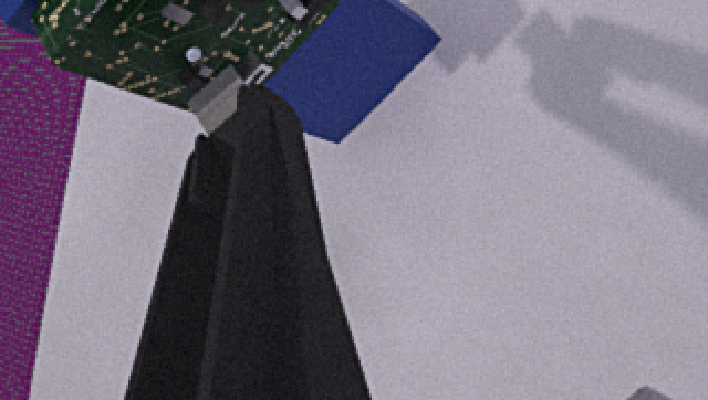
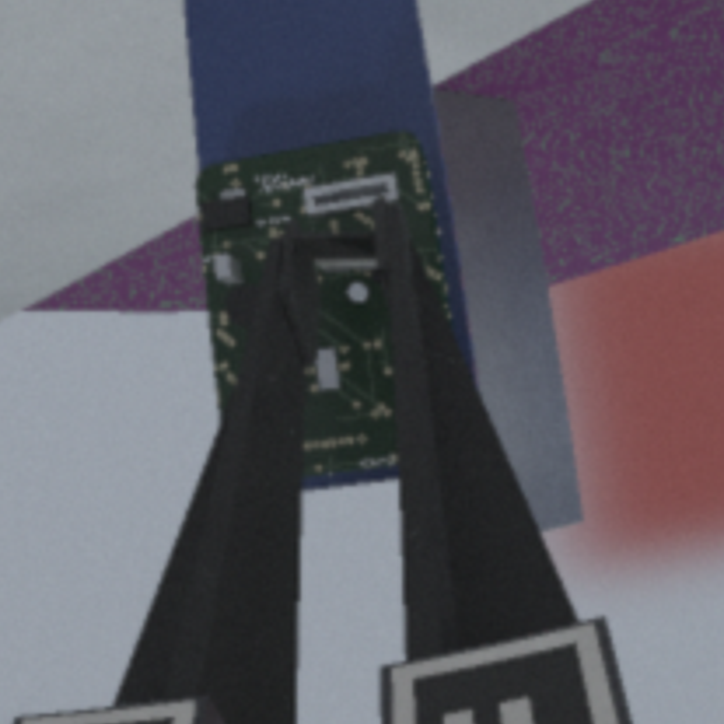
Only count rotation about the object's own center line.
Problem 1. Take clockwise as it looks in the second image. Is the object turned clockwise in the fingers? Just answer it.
yes
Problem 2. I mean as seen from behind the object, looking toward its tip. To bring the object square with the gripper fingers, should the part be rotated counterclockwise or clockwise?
counterclockwise
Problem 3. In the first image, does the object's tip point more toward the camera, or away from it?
away
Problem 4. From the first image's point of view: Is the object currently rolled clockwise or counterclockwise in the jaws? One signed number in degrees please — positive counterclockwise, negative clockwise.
-14
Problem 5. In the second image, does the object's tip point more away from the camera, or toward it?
away
